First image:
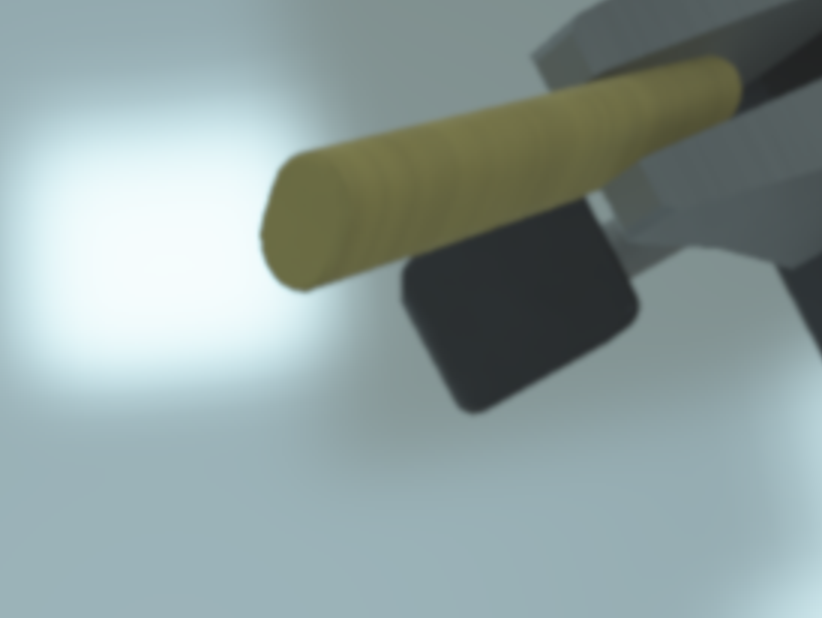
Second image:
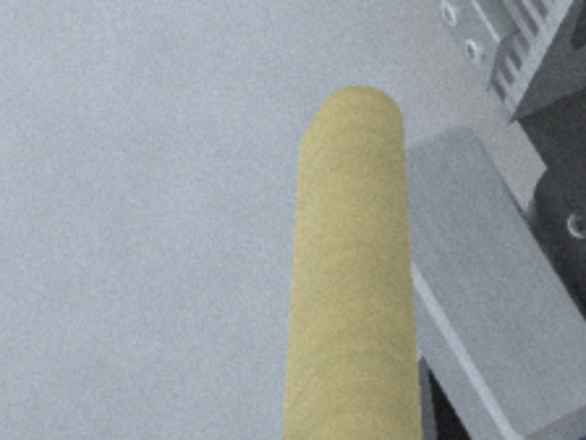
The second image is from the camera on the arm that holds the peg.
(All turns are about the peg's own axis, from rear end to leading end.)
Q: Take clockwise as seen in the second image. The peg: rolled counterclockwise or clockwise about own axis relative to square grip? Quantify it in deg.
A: clockwise, 29°

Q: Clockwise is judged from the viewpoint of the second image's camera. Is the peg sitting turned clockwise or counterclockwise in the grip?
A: clockwise

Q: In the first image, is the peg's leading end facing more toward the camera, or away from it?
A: toward

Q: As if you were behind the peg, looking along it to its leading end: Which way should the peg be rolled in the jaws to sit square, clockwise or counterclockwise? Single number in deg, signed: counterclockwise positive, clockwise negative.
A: 29

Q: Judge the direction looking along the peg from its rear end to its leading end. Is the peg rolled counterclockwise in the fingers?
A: no
